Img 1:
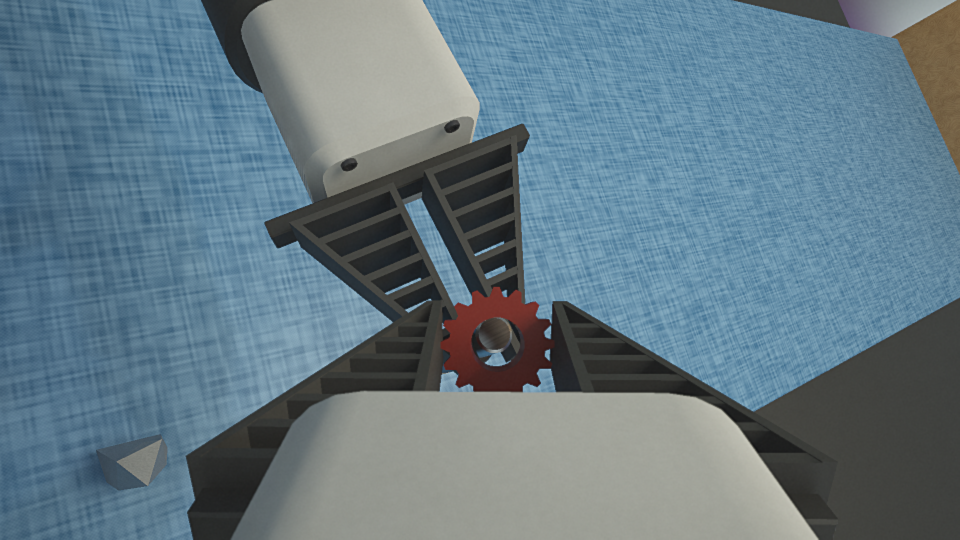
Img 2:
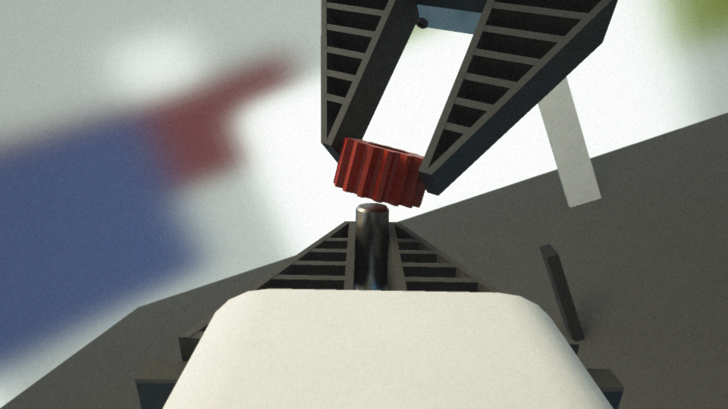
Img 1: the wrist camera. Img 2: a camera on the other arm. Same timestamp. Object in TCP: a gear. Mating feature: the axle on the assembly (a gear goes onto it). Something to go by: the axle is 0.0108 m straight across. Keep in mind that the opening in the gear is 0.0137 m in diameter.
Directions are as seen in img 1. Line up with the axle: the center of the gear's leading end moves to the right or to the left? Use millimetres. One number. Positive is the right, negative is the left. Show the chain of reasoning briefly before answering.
Leading end at (495, 341), axle at (494, 333)
Gap along the axis ≈ 3.6 mm
Pushed straight on, it lands at (493, 342)
Its miss has a component of 1.4 px to the left
Scale that way ≈ 3.43 px/mm
Offset = 1.4 / 3.43 = 0.4 mm
So: 0.4

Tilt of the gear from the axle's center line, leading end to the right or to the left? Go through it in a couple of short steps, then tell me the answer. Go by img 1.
Leading end at (495, 341)
10 mm back along its center line: (496, 343)
If it were straight, that would be at (504, 338)
The difference has a component of 7.1 px to the left
At about 3.74 px/mm, that's 7.1 / 3.74 = 1.9 mm
Its rear end leans asin(1.9 / 10) = 11° that way, so its leading end points to the right
So: Right

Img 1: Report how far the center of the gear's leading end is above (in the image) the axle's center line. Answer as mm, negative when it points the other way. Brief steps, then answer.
Leading end at (495, 341), axle at (494, 333)
Gap along the axis ≈ 3.6 mm
Pushed straight on, it lands at (493, 342)
Its miss has a component of 8.4 px toward the bottom of the picture
Scale that way ≈ 3.52 px/mm
Offset = 8.4 / 3.52 = 2.4 mm
So: -2.4

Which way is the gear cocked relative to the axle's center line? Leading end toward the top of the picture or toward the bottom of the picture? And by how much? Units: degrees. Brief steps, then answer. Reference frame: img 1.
Leading end at (495, 341)
10 mm back along its center line: (496, 343)
If it were straight, that would be at (504, 338)
The difference has a component of 5.4 px toward the bottom of the picture
At about 3.84 px/mm, that's 5.4 / 3.84 = 1.4 mm
Its rear end leans asin(1.4 / 10) = 8° that way, so its leading end points toward the top of the picture
So: Up, 8°
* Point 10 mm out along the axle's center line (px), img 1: (502, 330)
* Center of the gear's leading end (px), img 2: (376, 194)
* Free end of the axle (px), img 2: (372, 206)
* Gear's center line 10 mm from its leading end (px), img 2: (384, 163)
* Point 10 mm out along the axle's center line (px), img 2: (373, 175)
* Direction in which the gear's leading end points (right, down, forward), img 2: [-0.24, 0.95, 0.20]
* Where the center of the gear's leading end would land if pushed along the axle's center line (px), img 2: (376, 204)
